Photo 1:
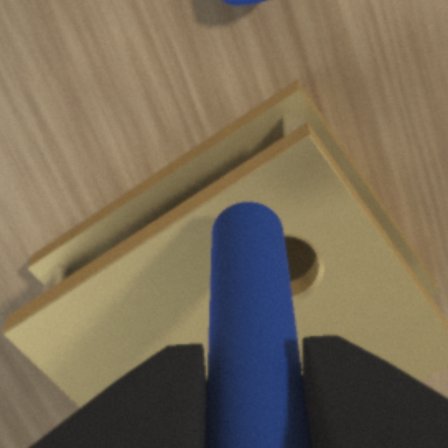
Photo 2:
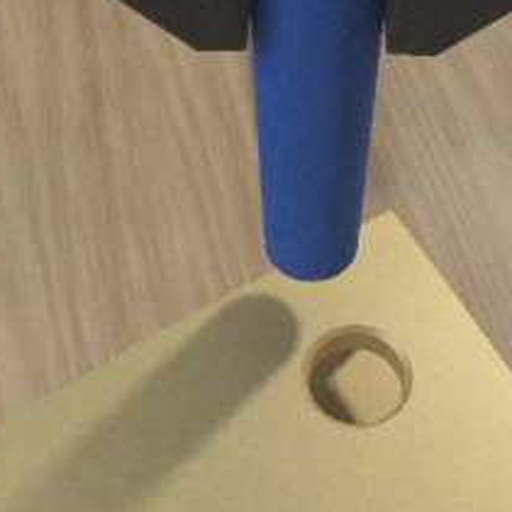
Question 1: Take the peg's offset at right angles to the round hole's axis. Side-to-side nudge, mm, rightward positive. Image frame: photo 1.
6.6 mm
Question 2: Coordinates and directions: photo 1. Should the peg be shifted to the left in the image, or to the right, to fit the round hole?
It should be shifted to the right.
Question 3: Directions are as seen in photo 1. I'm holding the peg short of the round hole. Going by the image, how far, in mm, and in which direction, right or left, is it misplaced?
6.6 mm, left
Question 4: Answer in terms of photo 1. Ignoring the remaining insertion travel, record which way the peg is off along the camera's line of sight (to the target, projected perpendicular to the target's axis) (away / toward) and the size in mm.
Toward, 16.0 mm
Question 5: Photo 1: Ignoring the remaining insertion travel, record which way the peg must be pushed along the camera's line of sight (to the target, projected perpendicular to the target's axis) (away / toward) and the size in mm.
Away, 16.0 mm
